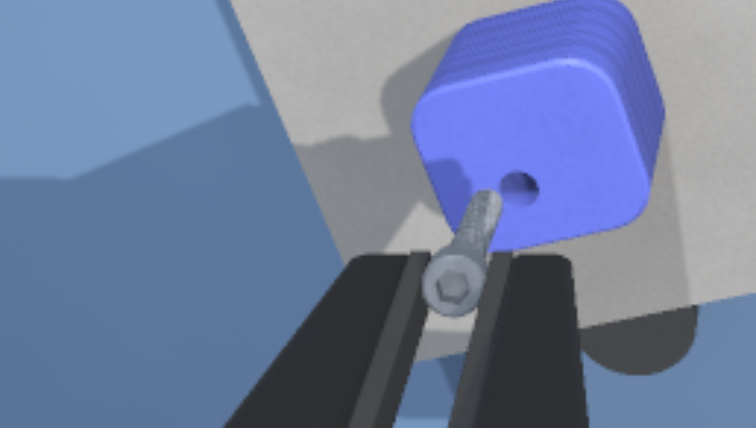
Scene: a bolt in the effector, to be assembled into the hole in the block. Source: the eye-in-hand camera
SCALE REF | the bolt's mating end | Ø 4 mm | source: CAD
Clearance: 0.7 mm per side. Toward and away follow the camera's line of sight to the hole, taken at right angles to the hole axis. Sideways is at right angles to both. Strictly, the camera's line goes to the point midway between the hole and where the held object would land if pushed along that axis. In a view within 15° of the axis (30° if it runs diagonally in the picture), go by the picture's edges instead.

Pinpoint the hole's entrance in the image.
(518, 189)
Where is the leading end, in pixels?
(486, 204)
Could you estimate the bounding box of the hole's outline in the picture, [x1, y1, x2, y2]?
[498, 171, 538, 206]
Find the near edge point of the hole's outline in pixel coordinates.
(525, 173)
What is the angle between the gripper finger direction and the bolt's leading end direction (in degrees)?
14.9°
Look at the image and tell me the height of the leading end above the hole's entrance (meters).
0.0184 m
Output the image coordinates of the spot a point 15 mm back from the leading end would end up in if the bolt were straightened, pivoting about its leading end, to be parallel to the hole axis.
(455, 283)
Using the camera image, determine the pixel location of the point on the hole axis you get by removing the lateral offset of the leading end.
(487, 273)
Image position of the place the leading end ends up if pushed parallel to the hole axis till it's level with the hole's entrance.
(518, 125)
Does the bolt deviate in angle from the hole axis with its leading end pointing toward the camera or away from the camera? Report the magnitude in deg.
away, 17.3°
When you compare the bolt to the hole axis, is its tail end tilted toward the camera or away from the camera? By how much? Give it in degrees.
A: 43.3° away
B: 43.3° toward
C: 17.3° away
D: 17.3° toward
D
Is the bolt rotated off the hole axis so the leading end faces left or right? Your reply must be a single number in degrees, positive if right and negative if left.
-0.2
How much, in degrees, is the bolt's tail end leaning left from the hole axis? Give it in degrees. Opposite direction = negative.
-0.2
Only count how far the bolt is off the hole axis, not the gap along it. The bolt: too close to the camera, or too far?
Too close
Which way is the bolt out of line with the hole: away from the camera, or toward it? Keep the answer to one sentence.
It is out of line toward the camera.
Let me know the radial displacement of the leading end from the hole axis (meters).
0.0094 m
